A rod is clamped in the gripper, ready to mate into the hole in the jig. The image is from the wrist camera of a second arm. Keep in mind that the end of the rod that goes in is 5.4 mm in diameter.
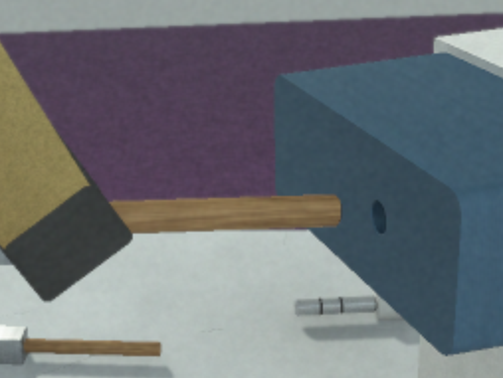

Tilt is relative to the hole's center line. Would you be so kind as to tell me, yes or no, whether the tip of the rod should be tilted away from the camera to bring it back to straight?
No
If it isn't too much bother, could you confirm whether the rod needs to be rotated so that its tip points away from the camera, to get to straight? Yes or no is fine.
No
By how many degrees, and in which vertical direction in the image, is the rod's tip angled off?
6° down
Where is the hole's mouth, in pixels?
(378, 217)
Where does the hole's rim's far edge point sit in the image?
(371, 218)
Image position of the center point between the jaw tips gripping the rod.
(71, 239)
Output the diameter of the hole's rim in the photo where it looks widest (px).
33 px
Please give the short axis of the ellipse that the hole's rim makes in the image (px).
14 px
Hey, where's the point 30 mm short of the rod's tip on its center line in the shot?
(161, 216)
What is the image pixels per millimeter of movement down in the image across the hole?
5.9
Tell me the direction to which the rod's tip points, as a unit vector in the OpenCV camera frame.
[0.98, -0.04, 0.18]
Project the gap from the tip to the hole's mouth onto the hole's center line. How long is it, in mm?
8 mm
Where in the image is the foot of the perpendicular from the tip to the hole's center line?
(334, 224)
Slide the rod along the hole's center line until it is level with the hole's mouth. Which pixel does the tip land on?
(380, 203)
